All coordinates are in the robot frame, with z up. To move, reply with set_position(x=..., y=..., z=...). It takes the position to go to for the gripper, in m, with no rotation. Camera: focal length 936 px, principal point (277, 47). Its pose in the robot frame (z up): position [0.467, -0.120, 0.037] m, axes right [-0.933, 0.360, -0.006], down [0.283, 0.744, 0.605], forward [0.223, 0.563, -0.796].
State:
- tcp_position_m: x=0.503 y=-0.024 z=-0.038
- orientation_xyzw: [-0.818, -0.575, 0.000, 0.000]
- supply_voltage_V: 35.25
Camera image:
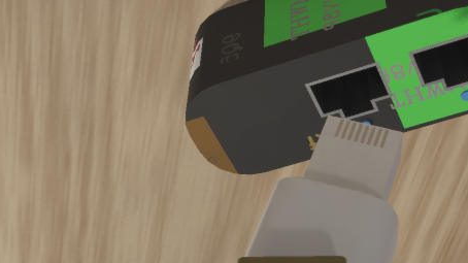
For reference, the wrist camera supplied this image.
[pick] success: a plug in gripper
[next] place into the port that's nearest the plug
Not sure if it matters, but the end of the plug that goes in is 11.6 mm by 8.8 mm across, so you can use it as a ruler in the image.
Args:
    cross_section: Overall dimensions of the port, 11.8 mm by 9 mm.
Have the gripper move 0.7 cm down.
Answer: set_position(x=0.503, y=-0.024, z=-0.045)

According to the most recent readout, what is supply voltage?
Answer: 35.25 V
